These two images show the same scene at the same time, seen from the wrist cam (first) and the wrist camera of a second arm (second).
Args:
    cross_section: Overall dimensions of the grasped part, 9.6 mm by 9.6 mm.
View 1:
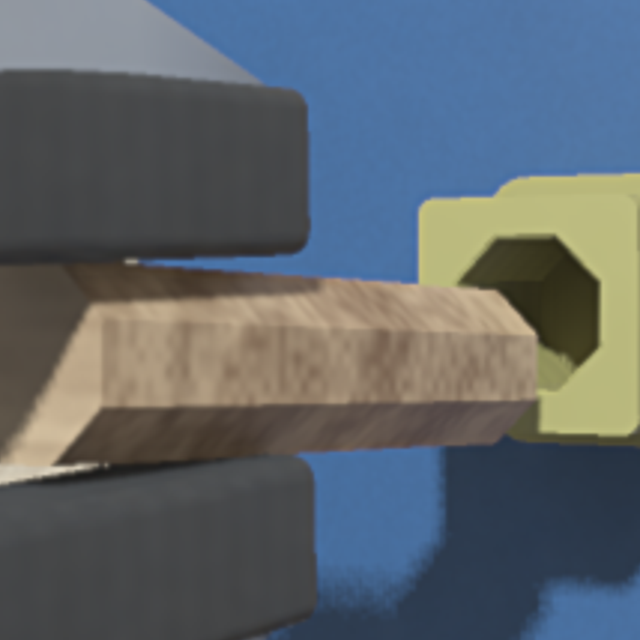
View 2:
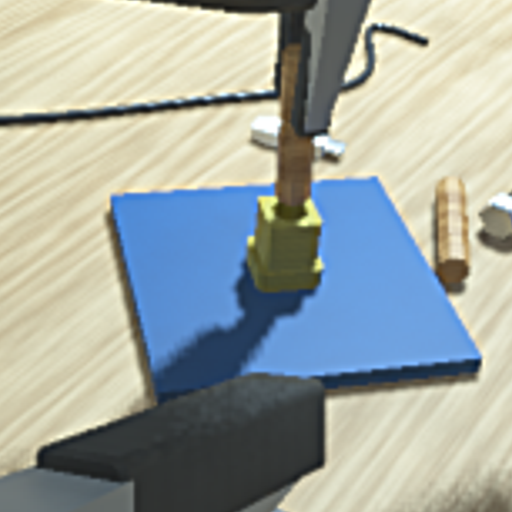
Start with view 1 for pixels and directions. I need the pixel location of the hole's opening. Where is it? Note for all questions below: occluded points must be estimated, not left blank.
(525, 313)
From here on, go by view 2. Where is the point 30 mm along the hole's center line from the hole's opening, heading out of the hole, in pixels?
(300, 122)
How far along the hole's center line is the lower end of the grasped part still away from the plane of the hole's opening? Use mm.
7.3 mm
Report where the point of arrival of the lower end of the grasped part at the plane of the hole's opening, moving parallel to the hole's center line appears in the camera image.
(290, 216)
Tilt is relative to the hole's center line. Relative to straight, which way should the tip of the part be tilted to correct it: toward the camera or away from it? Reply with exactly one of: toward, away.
away
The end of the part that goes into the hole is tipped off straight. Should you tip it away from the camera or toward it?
away
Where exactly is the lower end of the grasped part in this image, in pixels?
(292, 196)
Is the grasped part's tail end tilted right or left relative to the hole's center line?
Left
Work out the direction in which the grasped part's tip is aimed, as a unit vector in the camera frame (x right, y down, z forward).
[-0.03, 0.87, 0.50]
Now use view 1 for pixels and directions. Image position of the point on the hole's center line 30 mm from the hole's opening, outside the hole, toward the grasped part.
(303, 324)
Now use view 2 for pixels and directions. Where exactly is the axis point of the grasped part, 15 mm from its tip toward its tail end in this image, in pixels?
(295, 150)
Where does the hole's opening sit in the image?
(289, 210)
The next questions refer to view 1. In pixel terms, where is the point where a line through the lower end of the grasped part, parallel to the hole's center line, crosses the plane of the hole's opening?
(514, 361)
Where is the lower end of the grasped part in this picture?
(467, 366)
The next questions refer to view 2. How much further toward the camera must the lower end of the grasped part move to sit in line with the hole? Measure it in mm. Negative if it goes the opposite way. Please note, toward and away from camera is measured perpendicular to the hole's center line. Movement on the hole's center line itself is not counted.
-3.3
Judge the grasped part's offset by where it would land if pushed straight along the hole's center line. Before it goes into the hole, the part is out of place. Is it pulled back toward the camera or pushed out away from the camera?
Pulled back
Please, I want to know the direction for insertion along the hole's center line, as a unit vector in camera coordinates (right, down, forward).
[-0.08, 0.85, 0.52]
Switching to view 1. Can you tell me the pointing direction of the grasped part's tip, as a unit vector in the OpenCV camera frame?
[0.57, 0.05, 0.82]
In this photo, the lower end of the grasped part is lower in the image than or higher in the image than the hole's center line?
Lower
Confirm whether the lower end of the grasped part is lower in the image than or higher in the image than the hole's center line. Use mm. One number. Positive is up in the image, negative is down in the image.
-3.1
